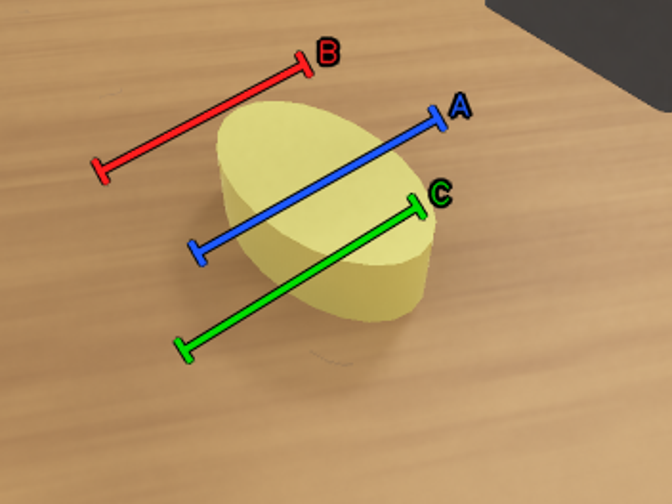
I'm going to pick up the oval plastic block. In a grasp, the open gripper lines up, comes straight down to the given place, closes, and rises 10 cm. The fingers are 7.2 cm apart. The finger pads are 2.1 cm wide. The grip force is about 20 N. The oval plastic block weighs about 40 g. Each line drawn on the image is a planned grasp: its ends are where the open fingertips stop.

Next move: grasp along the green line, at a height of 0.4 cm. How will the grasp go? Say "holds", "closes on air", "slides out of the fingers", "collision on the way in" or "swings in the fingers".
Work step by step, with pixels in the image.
Open fingertips: (183, 350) and (417, 206)
Way in: clear.
The fingers overlap it by 1.8 cm from their tips.
Width at the pads: 3.8 cm
Once gripped, the pads press on it head-on.
Weight: about 40 g
Center of mass: (321, 205), 1.1 cm horizontally from the middle of where it's gripped
The pads can hold that.
Answer: holds
